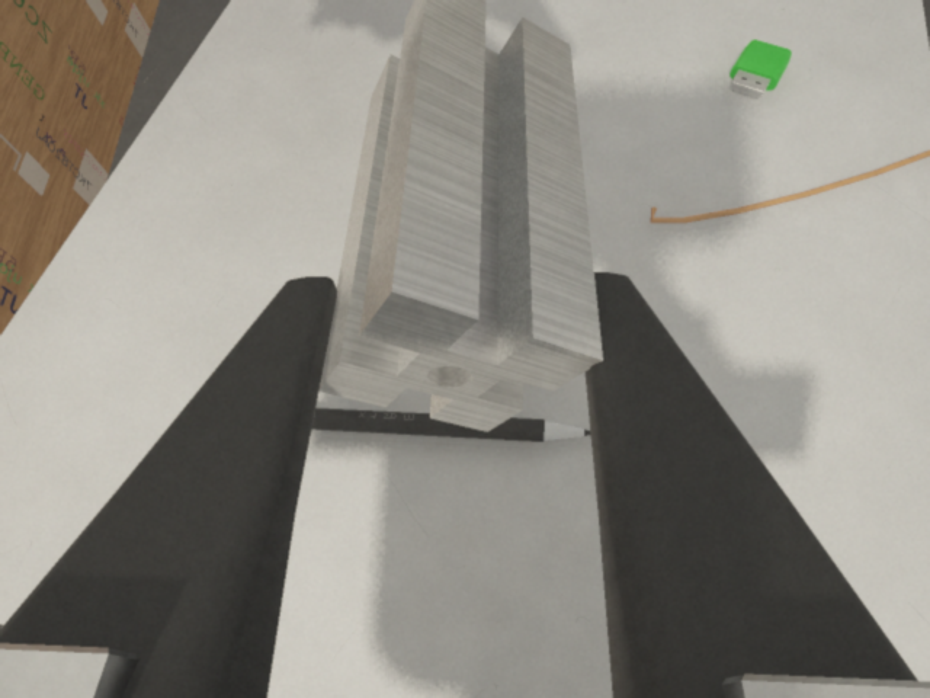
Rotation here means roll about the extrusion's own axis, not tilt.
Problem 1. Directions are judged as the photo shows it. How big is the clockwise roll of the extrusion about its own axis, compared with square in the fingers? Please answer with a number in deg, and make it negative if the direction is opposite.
+32

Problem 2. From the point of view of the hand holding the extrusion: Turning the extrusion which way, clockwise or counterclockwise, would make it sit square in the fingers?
Counterclockwise

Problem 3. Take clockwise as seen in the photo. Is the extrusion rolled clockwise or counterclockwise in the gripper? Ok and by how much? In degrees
32° clockwise

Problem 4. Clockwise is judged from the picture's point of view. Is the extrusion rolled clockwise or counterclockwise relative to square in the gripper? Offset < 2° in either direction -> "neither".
Clockwise

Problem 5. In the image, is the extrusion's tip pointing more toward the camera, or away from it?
Away
